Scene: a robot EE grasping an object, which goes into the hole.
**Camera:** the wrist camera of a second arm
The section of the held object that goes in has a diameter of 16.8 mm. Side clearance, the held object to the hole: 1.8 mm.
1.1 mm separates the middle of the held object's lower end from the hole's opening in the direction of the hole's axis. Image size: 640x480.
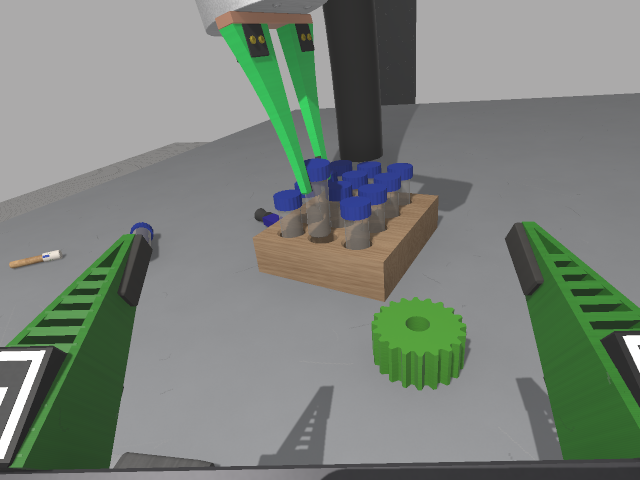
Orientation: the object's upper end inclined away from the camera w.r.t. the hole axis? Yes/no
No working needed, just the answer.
no
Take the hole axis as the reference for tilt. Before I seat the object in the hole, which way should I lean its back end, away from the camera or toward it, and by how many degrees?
Away from the camera, by 4.3 degrees.
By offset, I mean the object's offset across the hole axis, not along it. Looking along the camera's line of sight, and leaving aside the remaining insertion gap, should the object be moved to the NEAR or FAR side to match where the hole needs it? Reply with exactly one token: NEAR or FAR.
NEAR
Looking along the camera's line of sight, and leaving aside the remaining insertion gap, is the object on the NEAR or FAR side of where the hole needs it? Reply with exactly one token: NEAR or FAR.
FAR
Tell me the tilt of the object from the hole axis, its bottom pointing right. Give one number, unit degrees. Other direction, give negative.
-1.9
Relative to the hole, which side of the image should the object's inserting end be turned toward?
Right
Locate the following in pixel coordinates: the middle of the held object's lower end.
x=319, y=232
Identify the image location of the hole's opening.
x=323, y=236
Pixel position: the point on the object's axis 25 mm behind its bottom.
x=317, y=202
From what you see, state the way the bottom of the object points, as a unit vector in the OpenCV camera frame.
[0.07, 0.86, 0.50]
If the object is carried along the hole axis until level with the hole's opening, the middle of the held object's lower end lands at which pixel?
x=319, y=234
